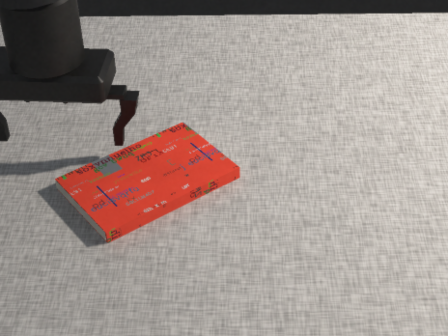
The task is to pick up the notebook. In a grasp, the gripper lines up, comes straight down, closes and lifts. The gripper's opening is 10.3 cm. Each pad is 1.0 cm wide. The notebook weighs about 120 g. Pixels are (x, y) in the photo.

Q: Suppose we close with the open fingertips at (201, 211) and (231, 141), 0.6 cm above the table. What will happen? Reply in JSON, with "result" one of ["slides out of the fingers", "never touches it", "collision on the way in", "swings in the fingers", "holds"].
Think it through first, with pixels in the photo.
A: Way in: clear.
The fingers overlap it by 0.6 cm from their tips.
They meet a corner or a slope.
That's too steep for friction to hold.
Answer: {"result": "slides out of the fingers"}
